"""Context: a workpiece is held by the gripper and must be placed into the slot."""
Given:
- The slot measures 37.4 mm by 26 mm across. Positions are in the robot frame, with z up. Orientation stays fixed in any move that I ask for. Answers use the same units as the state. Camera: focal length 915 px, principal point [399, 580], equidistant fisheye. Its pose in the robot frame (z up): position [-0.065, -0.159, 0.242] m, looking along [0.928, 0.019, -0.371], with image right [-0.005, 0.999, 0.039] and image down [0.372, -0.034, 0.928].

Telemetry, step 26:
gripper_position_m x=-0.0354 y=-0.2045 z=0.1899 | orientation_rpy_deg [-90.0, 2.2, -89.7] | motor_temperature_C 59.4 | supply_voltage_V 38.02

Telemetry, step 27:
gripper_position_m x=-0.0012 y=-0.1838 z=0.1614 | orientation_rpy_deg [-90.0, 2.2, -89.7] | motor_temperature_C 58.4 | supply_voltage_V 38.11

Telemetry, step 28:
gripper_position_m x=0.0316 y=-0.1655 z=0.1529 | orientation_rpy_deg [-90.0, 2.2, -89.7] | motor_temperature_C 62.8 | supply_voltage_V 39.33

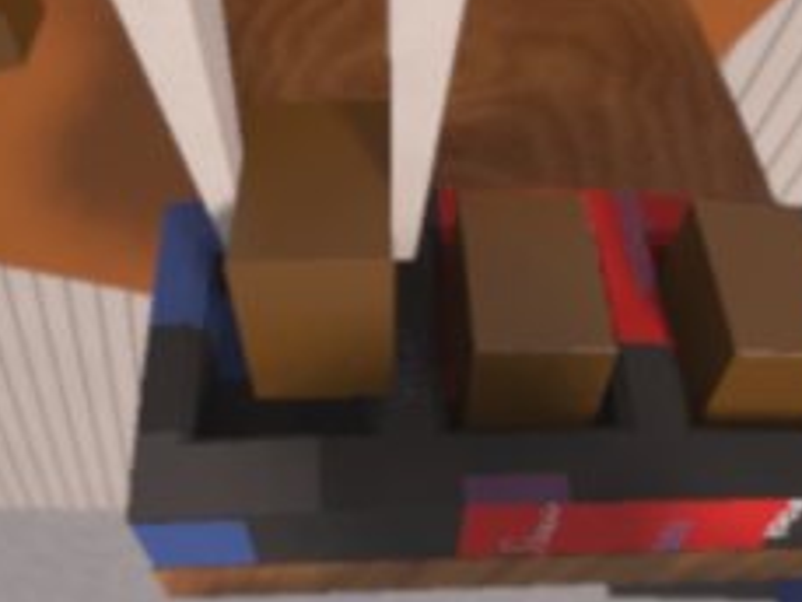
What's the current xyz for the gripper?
x=0.0316 y=-0.1655 z=0.1529

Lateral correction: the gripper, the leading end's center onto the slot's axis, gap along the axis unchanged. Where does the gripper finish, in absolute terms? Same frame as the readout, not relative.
x=0.0316 y=-0.1729 z=0.1537
